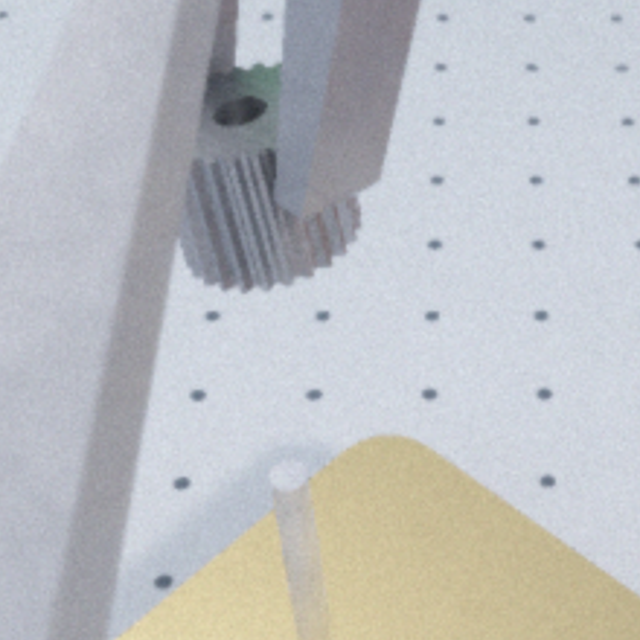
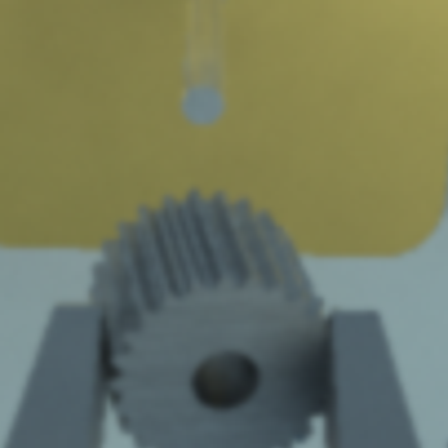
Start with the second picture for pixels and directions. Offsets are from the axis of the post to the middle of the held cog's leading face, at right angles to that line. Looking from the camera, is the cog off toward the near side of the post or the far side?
Far side
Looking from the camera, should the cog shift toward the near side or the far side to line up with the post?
Near side
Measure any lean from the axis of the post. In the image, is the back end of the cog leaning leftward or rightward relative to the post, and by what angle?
Rightward, 10°
